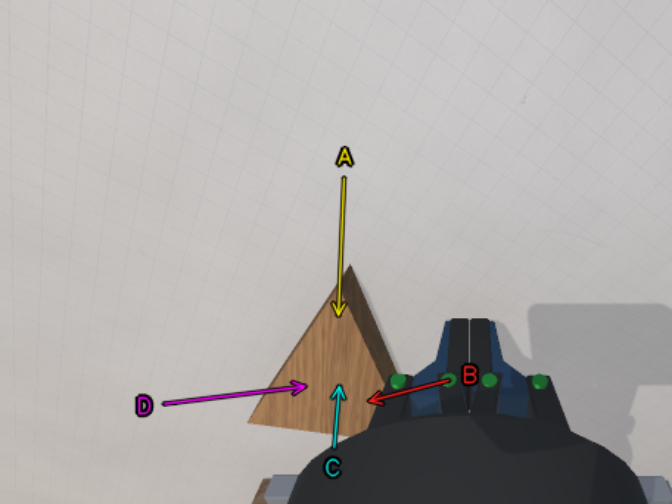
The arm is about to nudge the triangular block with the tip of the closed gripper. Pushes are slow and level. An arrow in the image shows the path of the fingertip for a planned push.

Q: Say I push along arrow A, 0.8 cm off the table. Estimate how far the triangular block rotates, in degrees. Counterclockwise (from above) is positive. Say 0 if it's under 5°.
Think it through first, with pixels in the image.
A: The push goes from (344, 177) to (338, 315).
In the image, it goes mostly down.
The center of mass is at (339, 381).
The push's line passes through the center of mass.
Pushing down, through the center of mass, slides it with almost no turn.
Answer: 0
